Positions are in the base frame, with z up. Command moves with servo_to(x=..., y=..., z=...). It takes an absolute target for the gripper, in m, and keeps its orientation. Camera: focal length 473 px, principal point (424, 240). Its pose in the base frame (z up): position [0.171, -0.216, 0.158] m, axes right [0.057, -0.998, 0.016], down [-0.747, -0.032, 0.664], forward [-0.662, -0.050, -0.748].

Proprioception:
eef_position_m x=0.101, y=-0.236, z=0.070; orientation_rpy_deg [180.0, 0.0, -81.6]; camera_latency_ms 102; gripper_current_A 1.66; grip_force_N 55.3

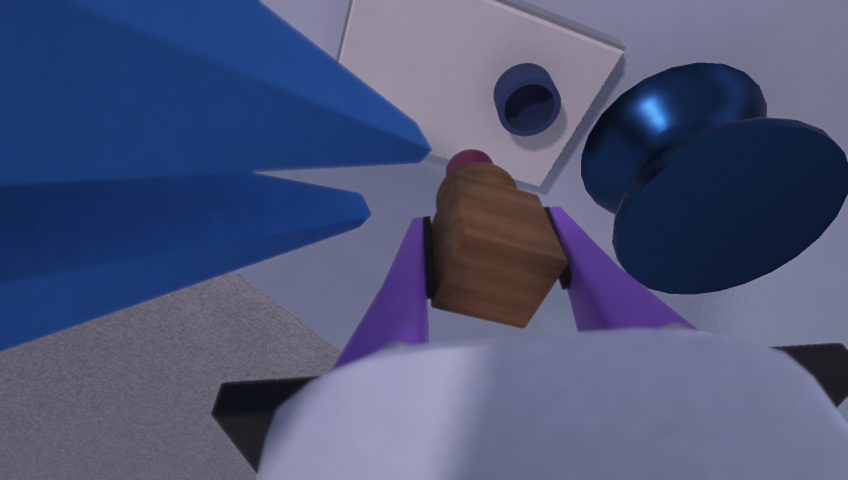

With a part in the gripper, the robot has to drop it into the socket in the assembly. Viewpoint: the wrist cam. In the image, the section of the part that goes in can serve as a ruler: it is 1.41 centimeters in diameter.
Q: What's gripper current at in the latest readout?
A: 1.66 A

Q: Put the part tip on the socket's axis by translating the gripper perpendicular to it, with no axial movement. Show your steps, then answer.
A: Now at x=0.101, y=-0.236, z=0.070
Move by x=0.011, y=-0.019, z=0.000
x: 0.101 + 0.011 = 0.112
y: -0.236 - 0.019 = -0.255
z: 0.070 + 0.000 = 0.070
Answer: servo_to(x=0.112, y=-0.255, z=0.070)
